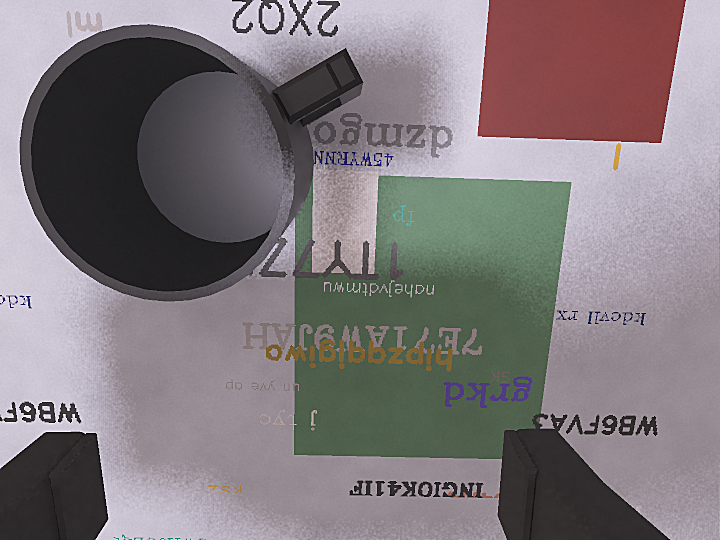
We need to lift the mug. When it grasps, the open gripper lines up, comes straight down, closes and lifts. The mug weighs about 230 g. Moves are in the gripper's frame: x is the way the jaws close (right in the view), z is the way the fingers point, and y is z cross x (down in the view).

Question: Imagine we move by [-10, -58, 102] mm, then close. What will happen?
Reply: It's held firmly, and lifts cleanly.

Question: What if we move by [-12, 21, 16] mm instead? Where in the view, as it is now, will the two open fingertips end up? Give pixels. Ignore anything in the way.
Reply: [93, 509] and [427, 506]

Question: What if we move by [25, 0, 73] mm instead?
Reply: [274, 340] and [512, 339]

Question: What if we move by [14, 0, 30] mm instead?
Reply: [210, 403] and [521, 402]
